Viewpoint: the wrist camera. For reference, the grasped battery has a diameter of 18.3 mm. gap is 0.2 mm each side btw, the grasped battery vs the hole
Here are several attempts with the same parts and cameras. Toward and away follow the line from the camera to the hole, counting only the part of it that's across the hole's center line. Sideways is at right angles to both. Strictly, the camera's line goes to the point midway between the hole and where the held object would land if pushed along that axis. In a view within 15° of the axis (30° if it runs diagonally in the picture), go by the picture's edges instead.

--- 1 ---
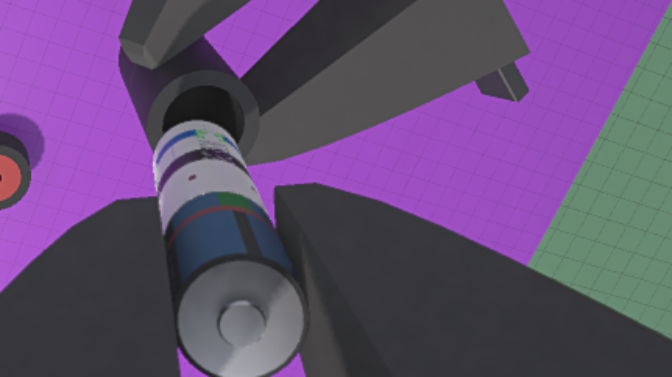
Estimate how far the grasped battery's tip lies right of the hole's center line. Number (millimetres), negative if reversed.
-5.3

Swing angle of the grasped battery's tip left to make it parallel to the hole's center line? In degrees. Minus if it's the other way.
3.7

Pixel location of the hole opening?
[203, 125]

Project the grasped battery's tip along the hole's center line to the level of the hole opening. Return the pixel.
[185, 141]

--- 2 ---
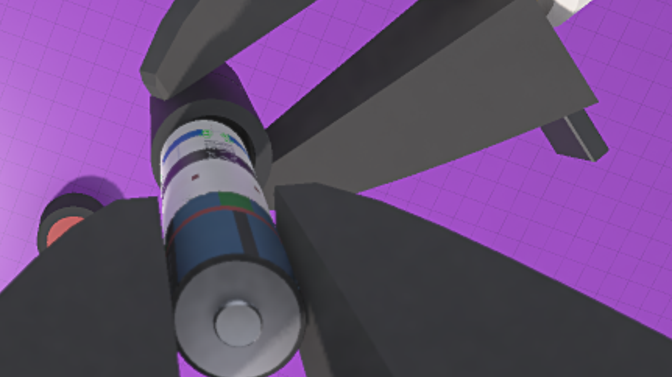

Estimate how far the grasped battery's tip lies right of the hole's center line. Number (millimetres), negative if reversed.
-1.7

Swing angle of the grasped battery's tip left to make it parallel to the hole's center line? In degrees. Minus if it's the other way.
0.0

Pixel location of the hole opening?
[211, 158]

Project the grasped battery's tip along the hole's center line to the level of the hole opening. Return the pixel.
[203, 159]
